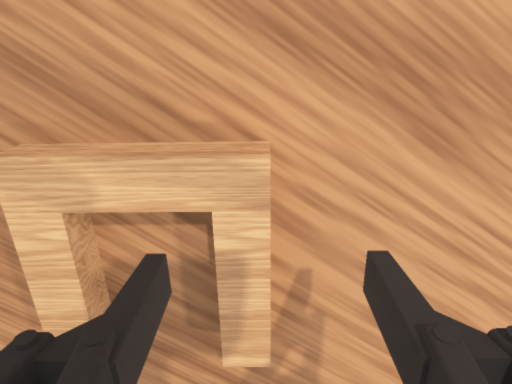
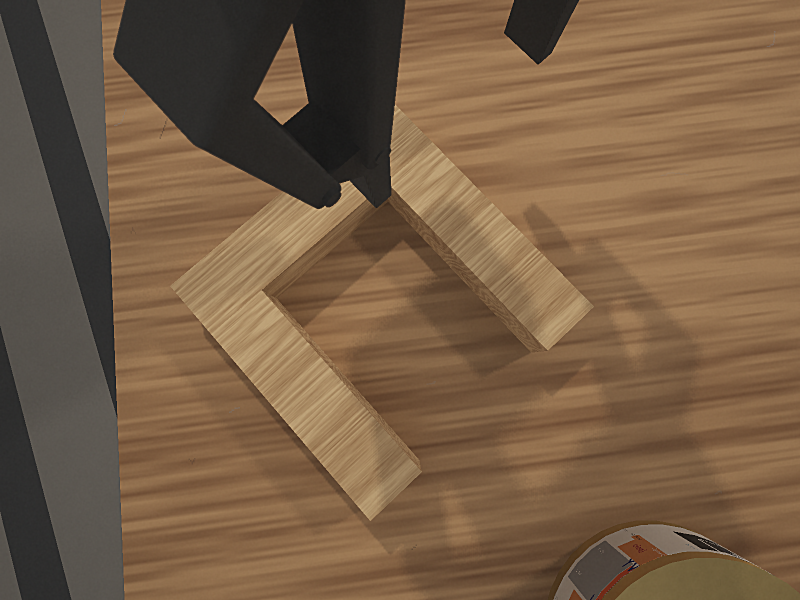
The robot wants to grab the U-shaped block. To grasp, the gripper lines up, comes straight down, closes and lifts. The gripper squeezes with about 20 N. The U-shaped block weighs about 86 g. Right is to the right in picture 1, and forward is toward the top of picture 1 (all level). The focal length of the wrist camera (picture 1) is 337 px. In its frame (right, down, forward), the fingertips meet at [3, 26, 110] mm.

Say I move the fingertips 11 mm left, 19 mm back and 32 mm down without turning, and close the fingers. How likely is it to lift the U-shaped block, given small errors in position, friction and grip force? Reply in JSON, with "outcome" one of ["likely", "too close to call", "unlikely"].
{"outcome": "too close to call"}
